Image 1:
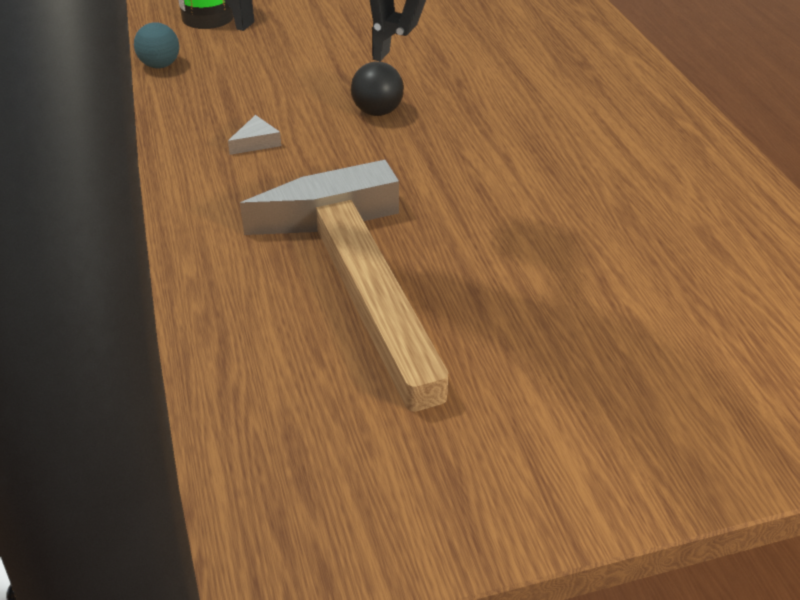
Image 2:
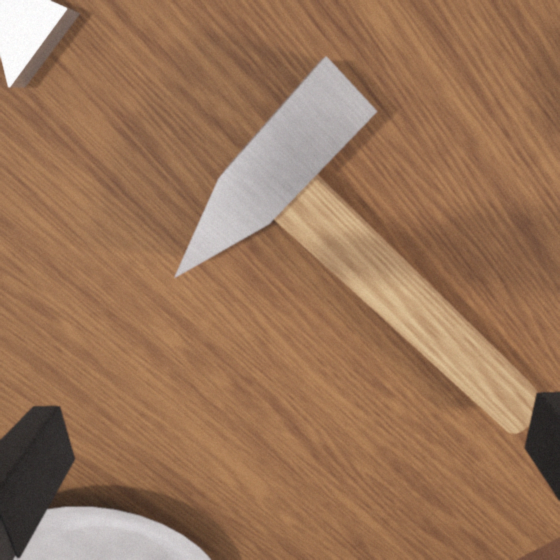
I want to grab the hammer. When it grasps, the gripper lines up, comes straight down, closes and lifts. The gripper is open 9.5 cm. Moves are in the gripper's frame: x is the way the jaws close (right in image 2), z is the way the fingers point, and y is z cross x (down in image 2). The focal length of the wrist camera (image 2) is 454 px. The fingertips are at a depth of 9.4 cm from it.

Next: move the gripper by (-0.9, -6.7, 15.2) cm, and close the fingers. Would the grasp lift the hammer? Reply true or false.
false
